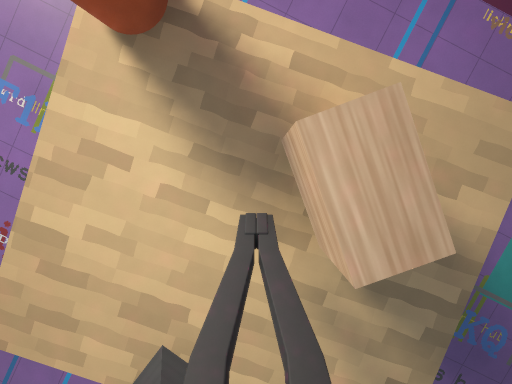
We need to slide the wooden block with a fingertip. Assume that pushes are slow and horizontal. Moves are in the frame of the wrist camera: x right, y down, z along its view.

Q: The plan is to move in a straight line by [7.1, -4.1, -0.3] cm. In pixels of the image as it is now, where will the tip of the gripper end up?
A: [364, 158]

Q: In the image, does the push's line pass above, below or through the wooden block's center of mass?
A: Above it

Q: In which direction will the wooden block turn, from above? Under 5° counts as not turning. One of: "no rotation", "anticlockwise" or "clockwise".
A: clockwise
